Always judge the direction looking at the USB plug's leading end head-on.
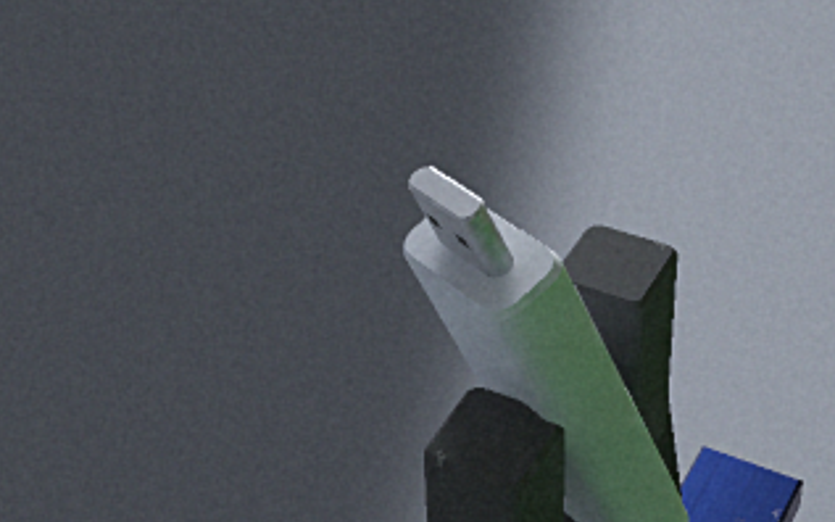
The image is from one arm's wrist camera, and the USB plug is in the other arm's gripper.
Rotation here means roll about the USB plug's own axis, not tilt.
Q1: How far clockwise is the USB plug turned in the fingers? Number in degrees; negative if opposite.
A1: +27
